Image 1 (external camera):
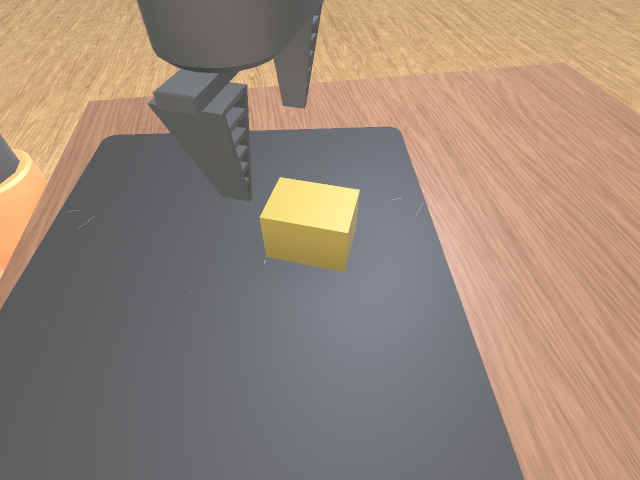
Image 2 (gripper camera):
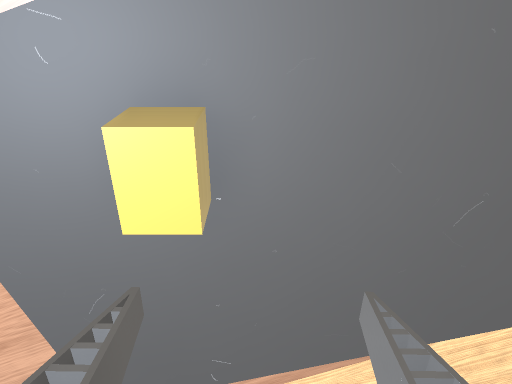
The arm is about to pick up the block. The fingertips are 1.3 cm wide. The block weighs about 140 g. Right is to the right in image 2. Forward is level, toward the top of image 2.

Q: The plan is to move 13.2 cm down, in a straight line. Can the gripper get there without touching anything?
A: No.

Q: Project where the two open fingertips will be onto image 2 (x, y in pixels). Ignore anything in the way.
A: (198, 163) and (311, 166)

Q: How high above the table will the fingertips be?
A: 0.5 cm

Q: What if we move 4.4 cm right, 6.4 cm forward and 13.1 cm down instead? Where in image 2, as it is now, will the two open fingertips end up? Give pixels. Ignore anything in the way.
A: (263, 66) and (391, 69)

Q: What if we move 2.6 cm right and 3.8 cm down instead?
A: (224, 240) and (397, 244)

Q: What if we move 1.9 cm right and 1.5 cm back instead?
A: (197, 332) and (405, 336)

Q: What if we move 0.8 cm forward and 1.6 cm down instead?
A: (151, 254) and (353, 258)

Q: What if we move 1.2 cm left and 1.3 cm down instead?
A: (121, 276) and (321, 280)

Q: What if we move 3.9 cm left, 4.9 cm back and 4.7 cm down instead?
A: (107, 307) and (253, 310)

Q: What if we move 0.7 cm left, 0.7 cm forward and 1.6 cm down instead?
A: (134, 257) and (335, 261)
